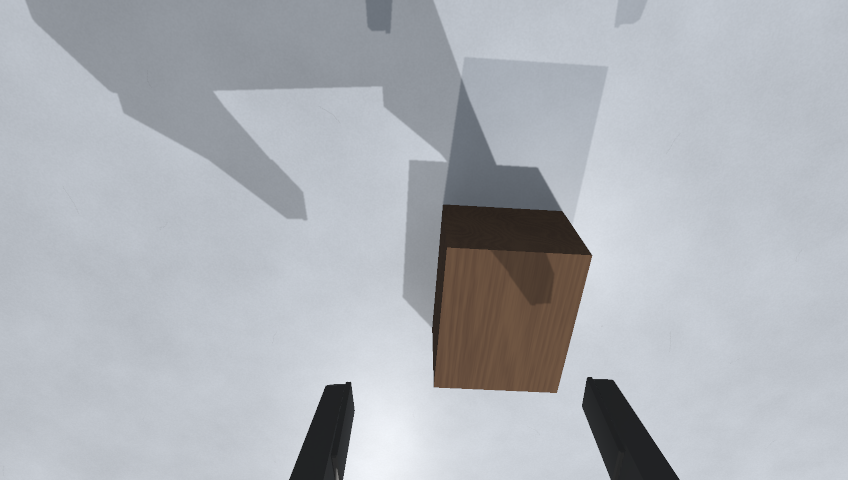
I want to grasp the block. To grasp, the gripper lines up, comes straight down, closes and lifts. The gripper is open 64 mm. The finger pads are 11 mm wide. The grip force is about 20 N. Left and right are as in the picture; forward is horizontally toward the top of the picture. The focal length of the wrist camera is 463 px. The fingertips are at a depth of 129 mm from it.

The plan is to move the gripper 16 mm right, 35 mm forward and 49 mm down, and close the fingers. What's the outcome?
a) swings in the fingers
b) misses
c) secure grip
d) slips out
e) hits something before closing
d
